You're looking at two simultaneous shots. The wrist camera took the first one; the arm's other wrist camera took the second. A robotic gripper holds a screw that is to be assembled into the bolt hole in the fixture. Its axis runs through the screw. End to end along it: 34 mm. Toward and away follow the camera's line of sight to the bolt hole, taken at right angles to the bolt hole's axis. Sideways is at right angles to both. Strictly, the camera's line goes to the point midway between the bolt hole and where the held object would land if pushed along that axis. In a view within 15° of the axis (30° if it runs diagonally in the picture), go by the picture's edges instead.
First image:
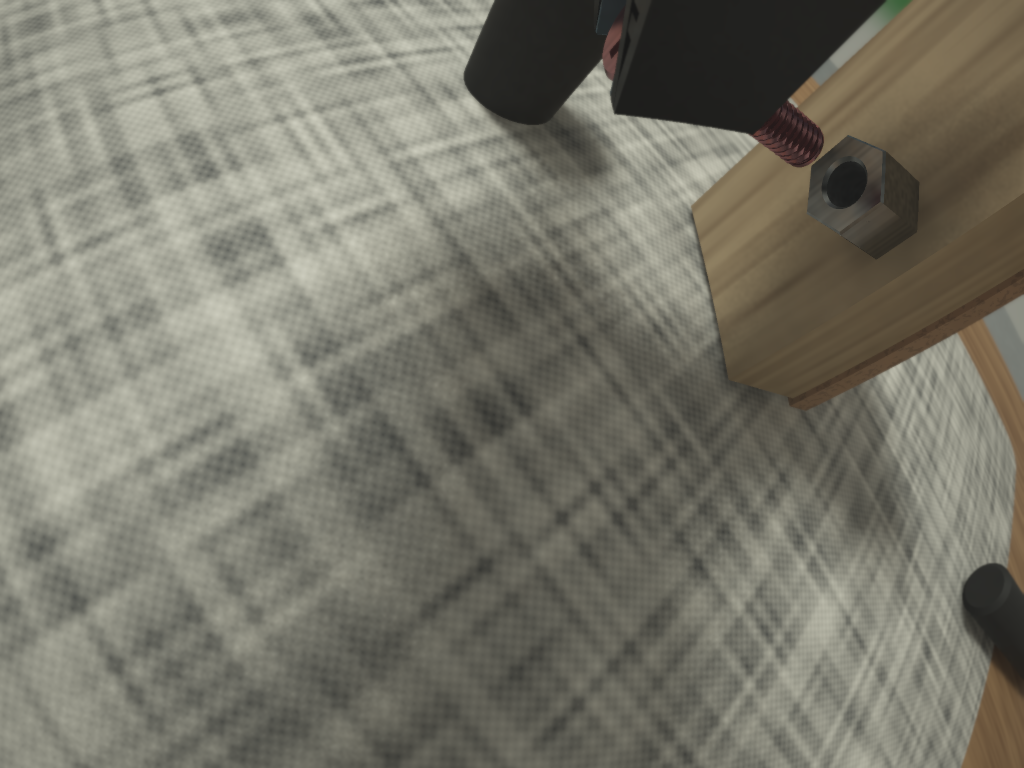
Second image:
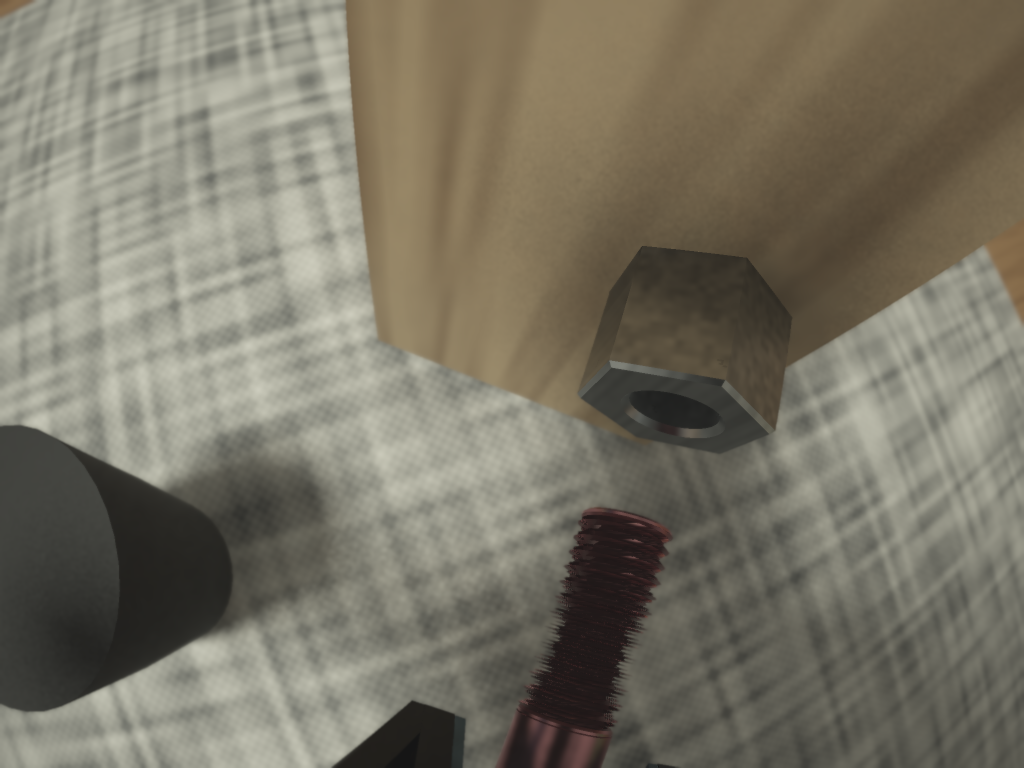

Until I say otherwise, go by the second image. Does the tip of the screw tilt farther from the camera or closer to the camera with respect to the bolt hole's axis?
farther

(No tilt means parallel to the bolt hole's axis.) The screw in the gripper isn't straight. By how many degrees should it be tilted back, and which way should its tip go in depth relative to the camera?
3°, tip toward the camera

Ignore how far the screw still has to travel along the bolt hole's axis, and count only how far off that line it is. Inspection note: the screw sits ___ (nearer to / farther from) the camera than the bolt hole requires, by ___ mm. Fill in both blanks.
Nearer to, 1.0 mm

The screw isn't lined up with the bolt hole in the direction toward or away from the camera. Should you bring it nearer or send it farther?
Farther

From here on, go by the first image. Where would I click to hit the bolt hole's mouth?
[844, 182]

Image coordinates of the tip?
[805, 146]

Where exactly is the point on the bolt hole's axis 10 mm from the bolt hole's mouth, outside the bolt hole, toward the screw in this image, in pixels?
[807, 156]

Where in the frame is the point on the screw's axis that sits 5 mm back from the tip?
[785, 130]

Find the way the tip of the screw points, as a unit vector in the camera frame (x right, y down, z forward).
[0.87, 0.21, 0.44]

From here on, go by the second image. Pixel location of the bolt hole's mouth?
[672, 415]

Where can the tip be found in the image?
[627, 522]

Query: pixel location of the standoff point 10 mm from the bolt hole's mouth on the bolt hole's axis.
[642, 524]

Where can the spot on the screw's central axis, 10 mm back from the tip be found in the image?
[592, 640]

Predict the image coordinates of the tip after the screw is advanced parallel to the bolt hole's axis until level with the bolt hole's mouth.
[660, 408]

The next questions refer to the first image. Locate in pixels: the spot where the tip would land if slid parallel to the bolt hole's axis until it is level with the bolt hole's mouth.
[843, 174]

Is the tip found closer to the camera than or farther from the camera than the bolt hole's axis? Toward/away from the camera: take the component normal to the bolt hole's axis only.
farther

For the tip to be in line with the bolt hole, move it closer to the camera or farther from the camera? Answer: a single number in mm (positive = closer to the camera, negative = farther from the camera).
1.2
